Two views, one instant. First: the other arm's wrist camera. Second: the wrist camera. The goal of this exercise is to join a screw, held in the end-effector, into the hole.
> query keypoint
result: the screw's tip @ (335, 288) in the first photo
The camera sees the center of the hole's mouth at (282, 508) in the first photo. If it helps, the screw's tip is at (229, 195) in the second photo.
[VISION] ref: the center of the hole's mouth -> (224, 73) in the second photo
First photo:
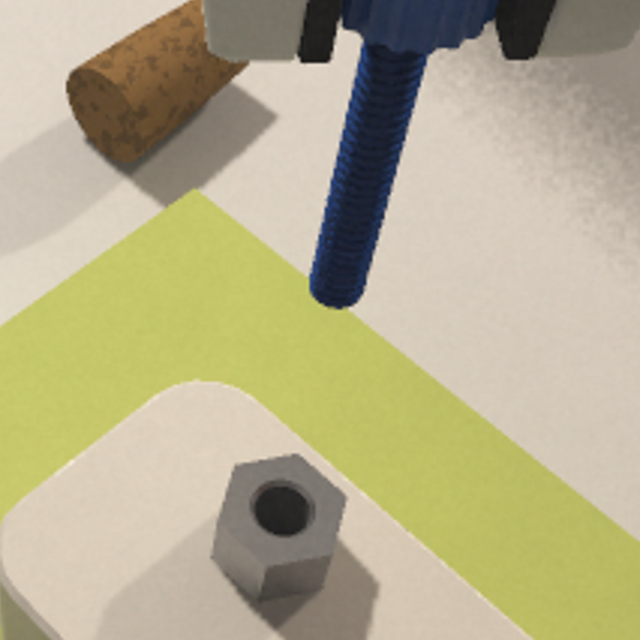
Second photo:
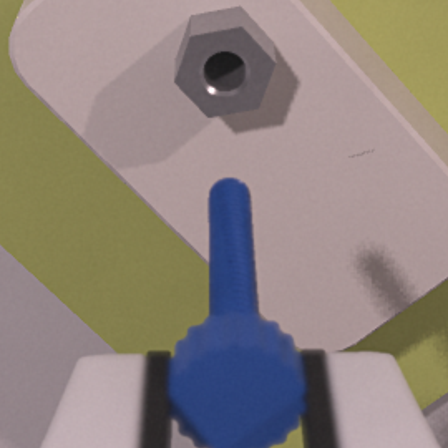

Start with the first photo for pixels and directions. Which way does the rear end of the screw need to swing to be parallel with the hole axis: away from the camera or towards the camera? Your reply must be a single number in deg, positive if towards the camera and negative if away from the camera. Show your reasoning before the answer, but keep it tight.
Tip at (335, 288)
30 mm back along its center line: (398, 37)
If it were straight, that would be at (398, 37)
The difference has a component of 0.0 px away from the camera
At about 9.53 px/mm, that's 0.0 / 9.53 = 0.0 mm
Its rear end leans asin(0.0 / 30) = 0° that way
=> 0

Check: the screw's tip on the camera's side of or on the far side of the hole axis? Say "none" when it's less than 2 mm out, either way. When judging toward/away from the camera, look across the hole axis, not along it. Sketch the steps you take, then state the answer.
The first photo: tip at (335, 288), hole at (282, 508)
The second photo: tip at (229, 195), hole at (224, 73)
Let g be the gap along the axis, d the offset away from the first photo's camera, and s the offset to the right in the first photo
s ≈ -0.2 mm
In the first photo it looks 20.2 mm out along the axis: 0.49 g + 0.87 d = 20.2
In the second photo it looks 14.2 mm out along the axis: 0.37 g - 0.87 d + 0.32 s = 14.2
Solving: g = 40.1 mm, d = 0.6 mm
=> none

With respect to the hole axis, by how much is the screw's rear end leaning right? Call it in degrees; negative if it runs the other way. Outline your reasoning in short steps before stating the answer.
Tip at (335, 288)
30 mm back along its center line: (398, 37)
If it were straight, that would be at (398, 37)
The difference has a component of 0.0 px right
At about 14.1 px/mm, that's 0.0 / 14.1 = 0.0 mm
Its rear end leans asin(0.0 / 30) = 0° that way
=> 0

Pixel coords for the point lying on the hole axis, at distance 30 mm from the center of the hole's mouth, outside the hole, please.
(320, 358)

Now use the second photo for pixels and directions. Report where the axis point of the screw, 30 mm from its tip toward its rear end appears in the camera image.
(235, 342)

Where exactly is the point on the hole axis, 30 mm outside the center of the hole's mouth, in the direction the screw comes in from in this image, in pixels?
(228, 162)

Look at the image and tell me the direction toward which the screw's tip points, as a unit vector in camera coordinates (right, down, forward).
[-0.01, -0.39, 0.92]

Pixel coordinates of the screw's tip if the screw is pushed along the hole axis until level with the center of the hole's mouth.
(224, 69)

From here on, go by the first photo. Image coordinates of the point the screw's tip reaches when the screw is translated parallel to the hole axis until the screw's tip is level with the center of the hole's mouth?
(281, 503)
